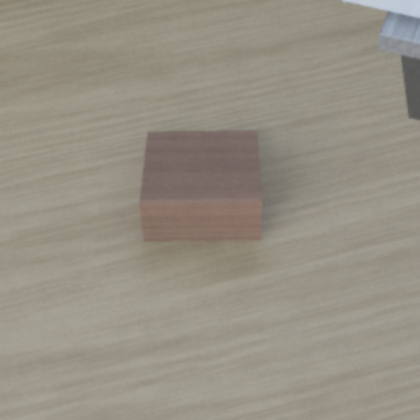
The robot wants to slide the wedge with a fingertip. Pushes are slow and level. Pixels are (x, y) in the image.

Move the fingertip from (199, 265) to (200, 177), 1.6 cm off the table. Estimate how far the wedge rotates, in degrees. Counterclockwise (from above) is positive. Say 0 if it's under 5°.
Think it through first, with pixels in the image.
In the image, it goes mostly up.
The center of mass is at (201, 187). Projected to the push's height, it's at (201, 175).
The push's line passes through the center of mass.
Pushing up, through the center of mass, slides it with almost no turn.
Answer: 0
